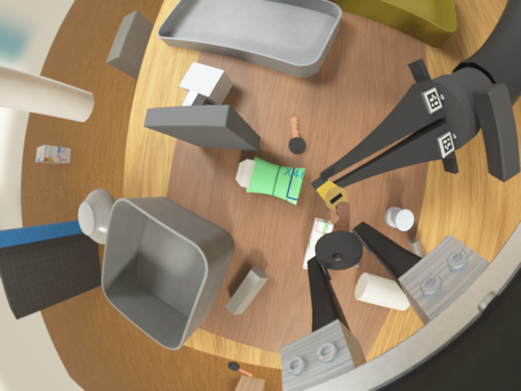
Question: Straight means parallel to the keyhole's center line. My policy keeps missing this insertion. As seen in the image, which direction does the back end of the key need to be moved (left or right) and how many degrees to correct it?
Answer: Right, 19 degrees
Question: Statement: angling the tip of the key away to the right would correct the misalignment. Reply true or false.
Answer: false
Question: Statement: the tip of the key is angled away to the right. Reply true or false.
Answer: true
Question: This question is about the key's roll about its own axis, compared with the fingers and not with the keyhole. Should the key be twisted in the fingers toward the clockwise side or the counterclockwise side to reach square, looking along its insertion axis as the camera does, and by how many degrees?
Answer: the counterclockwise side, 26 degrees
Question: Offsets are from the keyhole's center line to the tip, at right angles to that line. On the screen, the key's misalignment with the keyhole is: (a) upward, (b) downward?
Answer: (a) upward
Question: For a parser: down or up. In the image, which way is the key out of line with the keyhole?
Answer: up
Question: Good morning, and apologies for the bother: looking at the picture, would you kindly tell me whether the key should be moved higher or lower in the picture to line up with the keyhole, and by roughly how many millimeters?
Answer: Lower, by 1.0 mm
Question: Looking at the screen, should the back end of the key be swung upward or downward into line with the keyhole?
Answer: upward
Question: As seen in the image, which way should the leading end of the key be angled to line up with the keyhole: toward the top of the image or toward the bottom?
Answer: bottom
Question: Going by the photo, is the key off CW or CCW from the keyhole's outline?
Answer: It's off 26° CW.
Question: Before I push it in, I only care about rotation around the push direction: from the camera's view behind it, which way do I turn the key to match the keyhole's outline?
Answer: Counterclockwise
